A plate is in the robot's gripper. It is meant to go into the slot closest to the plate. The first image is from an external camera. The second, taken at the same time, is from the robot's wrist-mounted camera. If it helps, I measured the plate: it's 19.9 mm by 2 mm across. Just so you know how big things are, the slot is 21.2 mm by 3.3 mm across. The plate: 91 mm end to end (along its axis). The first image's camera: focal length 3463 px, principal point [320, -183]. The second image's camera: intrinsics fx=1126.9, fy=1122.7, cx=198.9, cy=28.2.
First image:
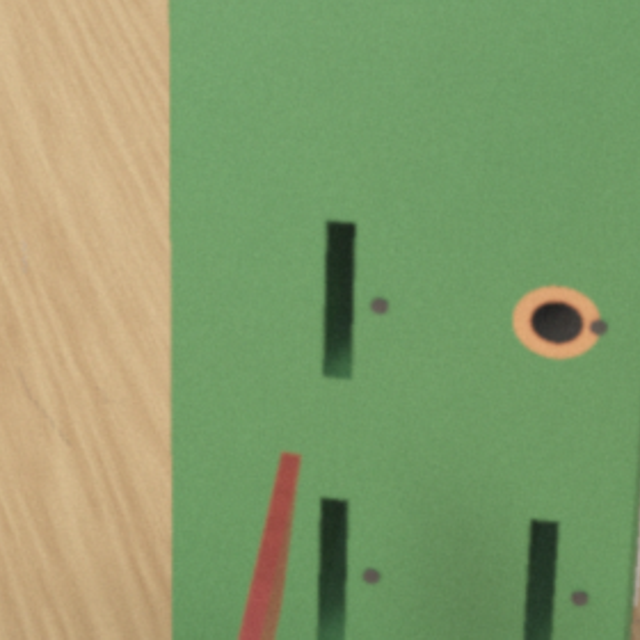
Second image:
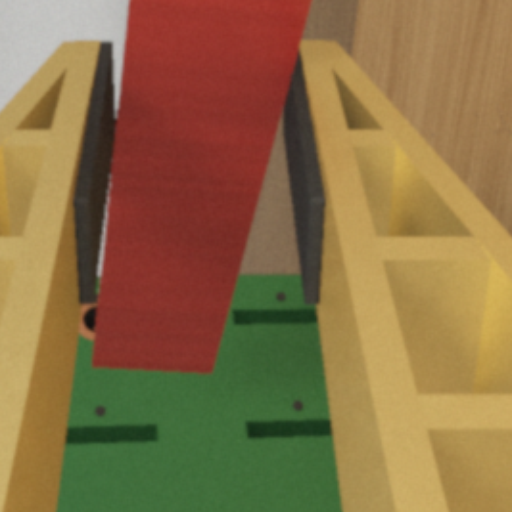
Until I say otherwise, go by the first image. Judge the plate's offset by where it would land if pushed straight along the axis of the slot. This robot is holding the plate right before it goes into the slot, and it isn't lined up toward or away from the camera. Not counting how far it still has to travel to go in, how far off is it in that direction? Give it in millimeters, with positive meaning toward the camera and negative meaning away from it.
-6.6 mm

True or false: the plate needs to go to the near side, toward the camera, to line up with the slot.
True

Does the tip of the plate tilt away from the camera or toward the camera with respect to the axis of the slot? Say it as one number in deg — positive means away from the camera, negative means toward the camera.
+0.7

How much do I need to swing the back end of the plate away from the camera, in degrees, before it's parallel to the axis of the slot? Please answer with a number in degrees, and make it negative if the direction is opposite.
+0.7

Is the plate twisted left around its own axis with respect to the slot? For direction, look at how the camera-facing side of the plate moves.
No
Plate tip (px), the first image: [282, 528]
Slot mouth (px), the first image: [339, 301]
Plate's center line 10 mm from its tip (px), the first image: [267, 593]
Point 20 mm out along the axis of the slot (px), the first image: [313, 416]
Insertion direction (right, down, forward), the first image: [0.14, -0.48, 0.87]
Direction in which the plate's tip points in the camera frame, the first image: [0.14, -0.47, 0.87]
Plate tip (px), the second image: [152, 365]
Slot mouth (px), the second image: [100, 434]
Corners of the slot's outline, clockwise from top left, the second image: [43, 427], [157, 424], [158, 441], [43, 445]
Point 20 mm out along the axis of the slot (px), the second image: [108, 385]
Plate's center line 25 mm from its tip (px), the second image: [166, 286]
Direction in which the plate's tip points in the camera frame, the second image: [-0.12, 0.69, 0.72]
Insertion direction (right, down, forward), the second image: [-0.13, 0.69, 0.72]
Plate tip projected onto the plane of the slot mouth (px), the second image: [136, 442]
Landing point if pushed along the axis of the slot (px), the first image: [322, 347]

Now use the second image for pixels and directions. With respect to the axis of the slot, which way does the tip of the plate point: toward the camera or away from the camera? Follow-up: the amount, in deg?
Away, 0.1°

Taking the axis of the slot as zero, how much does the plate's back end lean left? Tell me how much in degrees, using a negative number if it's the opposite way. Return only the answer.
+0.7

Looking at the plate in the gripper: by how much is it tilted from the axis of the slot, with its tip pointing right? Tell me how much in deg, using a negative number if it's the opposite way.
+0.7
